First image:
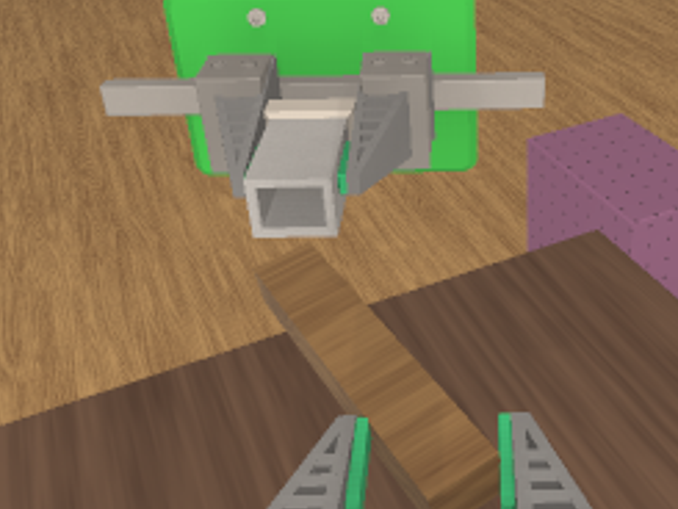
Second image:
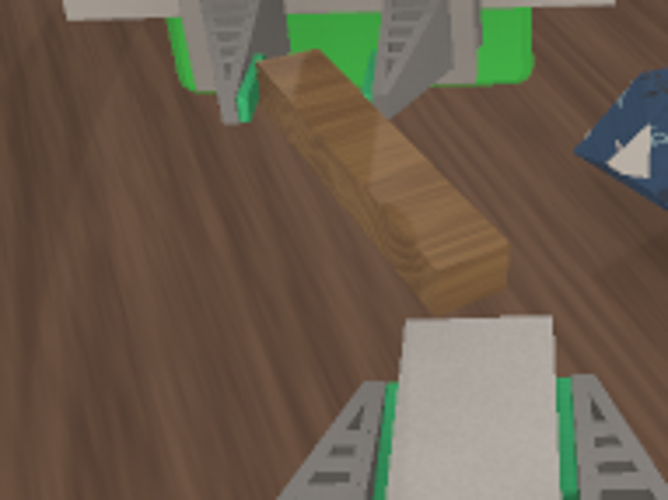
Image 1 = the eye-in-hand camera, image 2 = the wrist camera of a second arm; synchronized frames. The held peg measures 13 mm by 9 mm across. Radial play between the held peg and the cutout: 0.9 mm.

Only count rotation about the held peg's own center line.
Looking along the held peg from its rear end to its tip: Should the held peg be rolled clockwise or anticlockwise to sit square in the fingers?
Clockwise
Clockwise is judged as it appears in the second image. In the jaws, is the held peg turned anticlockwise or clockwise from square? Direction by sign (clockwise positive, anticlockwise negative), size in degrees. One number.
8
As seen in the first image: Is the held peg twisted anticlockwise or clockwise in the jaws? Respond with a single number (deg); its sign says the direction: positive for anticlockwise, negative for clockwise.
8
